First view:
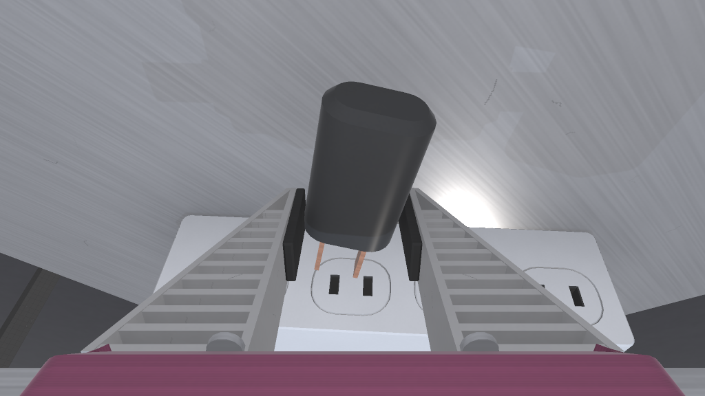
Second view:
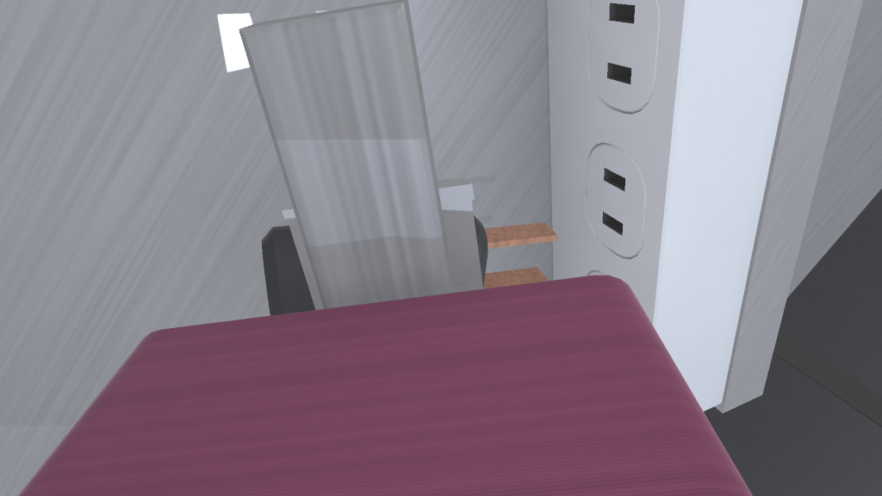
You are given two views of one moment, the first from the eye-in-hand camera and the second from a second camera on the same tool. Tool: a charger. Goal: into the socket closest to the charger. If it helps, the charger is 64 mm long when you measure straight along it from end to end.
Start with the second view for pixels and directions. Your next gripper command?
Swing the charger's tail end 10° toward the bottom of the picture and 3° further from the camera, pivoting on its tip. Roll it 4° anticlockwise, as seen from its tail end. Move the charger 7 mm toward the top of the picture and 3 mm further from the camera. Then push it straight in.
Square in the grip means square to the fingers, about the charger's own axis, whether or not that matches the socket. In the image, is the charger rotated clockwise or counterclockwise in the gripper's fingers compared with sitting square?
clockwise
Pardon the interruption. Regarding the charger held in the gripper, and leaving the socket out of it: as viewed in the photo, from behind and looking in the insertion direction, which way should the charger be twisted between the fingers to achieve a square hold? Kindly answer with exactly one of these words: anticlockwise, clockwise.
anticlockwise
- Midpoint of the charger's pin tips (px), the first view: (337, 266)
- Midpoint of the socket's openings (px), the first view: (351, 285)
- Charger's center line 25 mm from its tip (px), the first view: (350, 217)
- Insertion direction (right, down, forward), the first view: [0.00, 0.65, 0.76]
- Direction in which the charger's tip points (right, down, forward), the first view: [-0.18, 0.68, 0.71]
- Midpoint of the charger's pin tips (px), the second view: (547, 254)
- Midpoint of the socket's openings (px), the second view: (613, 201)
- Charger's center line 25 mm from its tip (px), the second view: (449, 266)
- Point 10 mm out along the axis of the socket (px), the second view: (580, 212)
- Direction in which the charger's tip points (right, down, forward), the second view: [0.95, -0.11, 0.29]
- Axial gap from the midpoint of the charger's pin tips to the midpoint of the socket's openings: 24 mm
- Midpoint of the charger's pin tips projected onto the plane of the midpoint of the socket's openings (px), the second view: (629, 226)
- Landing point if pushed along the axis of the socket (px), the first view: (338, 300)
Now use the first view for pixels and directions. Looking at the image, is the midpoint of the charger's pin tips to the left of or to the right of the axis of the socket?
Left
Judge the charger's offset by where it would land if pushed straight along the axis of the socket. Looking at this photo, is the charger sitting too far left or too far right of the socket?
It's sitting too far left.
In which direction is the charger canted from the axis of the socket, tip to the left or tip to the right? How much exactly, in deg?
10° left
